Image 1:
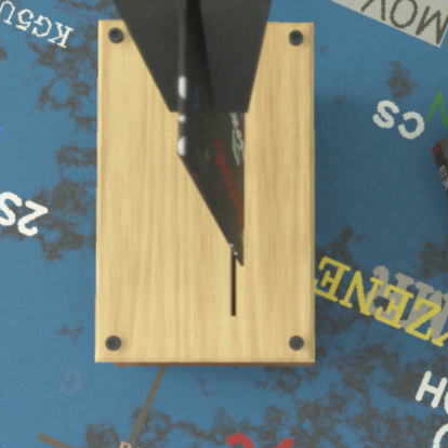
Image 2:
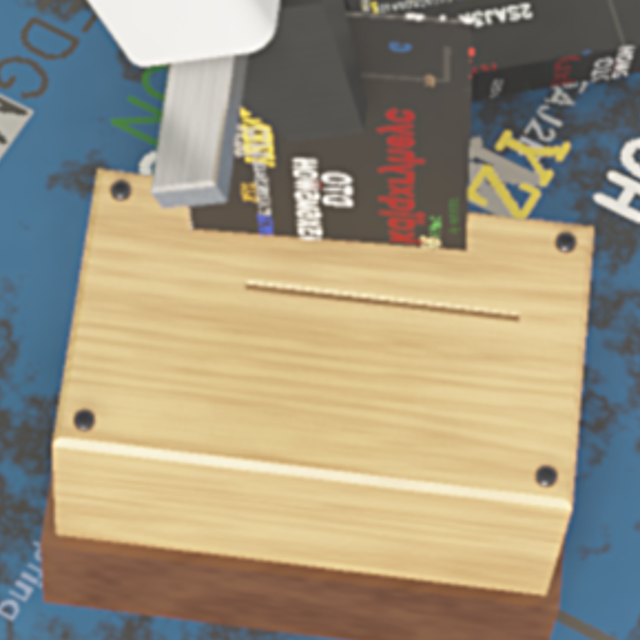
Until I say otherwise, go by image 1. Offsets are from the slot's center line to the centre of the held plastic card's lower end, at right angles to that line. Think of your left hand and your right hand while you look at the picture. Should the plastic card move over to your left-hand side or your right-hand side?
It should move over to the left-hand side.

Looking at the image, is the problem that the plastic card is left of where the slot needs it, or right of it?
It's right of it.

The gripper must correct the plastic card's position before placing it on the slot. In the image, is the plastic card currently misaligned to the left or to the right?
To the right

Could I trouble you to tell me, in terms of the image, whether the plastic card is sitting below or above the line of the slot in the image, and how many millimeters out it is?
Above, 12.1 mm

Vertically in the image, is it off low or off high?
High

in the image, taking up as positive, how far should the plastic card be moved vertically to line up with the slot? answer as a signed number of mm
-12.1 mm

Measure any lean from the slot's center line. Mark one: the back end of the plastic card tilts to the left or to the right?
left

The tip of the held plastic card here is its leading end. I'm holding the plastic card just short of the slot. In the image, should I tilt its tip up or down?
Up

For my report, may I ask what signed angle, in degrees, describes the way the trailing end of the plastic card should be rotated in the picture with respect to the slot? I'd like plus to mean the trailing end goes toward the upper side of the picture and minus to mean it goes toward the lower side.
-5°
